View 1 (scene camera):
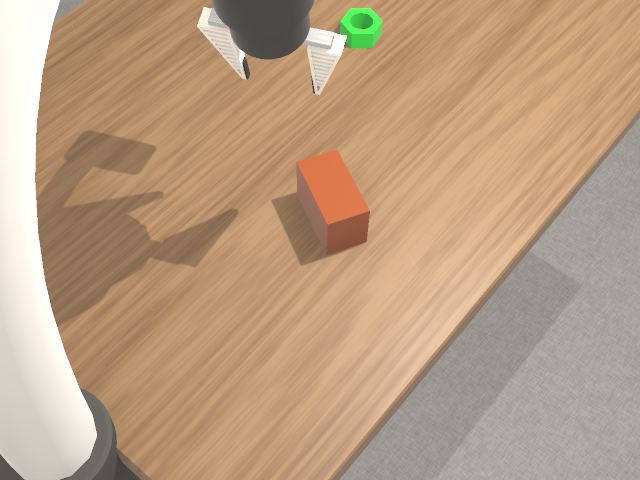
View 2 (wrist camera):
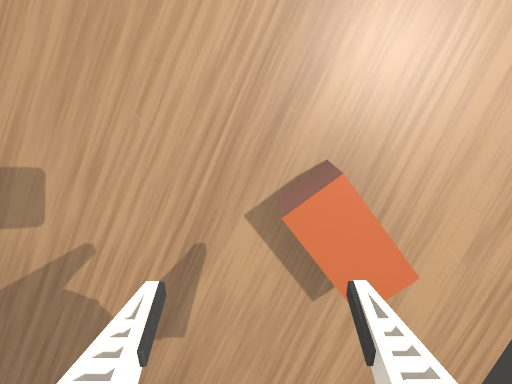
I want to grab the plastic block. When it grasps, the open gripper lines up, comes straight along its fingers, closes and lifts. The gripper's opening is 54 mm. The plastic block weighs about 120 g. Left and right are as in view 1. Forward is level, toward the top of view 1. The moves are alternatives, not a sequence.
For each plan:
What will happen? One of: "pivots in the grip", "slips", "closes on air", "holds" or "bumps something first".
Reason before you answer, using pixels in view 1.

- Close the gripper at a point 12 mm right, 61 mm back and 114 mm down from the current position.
Open fingertips: (267, 220) and (326, 234)
Their height above the table: 22 mm
Way in: a finger hits the plastic block at (327, 224).
Answer: bumps something first

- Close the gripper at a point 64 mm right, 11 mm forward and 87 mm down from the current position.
Open fingertips: (326, 138) and (385, 151)
Their height above the table: 49 mm
Way in: clear.
Between the pads: nothing. They close 7 mm to the side of it.
Answer: closes on air

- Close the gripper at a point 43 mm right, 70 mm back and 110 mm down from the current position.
Open fingertips: (301, 226) and (362, 241)
Their height above the table: 26 mm
Way in: clear.
The fingers overlap it by 23 mm from their tips.
They meet a corner or a slope.
That's too steep for friction to hold.
Answer: slips

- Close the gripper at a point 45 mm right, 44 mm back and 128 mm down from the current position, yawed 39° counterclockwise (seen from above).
Open fingertips: (306, 230) and (361, 210)
Their height above the table: 8 mm
Way in: clear.
The fingers overlap it by 42 mm from their tips.
Width at the pads: 38 mm
Once gripped, the pads press on it head-on.
Weight: about 120 g
Center of mass: (331, 202)
The pads can hold that.
Answer: holds

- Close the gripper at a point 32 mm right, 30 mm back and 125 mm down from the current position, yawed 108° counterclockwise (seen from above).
Open fingertips: (317, 182) and (320, 231)
Their height above the table: 11 mm
Way in: a finger hits the plastic block at (332, 153).
Answer: bumps something first

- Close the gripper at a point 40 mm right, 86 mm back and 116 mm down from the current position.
Open fingertips: (299, 245) and (359, 260)
Their height above the table: 20 mm
Way in: clear.
Between the pads: nothing. They close 7 mm to the side of it.
Answer: closes on air
